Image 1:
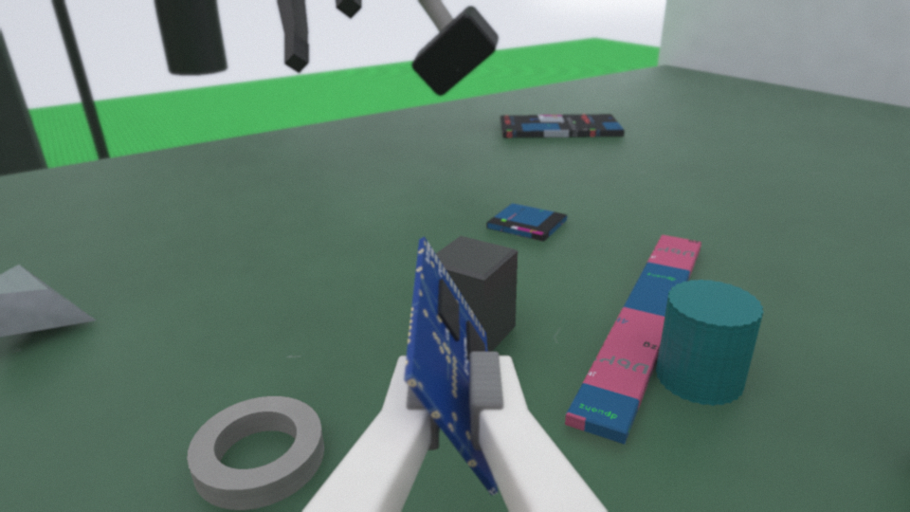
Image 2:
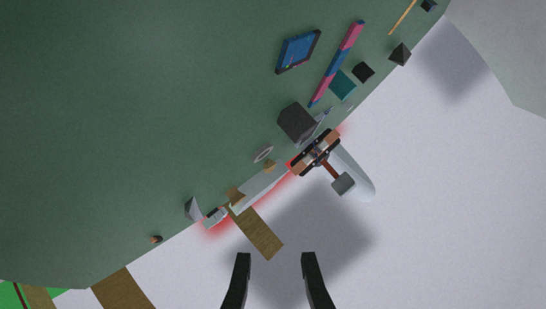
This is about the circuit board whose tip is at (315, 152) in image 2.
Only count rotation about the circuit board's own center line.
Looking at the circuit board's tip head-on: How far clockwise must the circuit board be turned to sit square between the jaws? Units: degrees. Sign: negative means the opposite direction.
-28
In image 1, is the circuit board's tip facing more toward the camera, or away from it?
Away
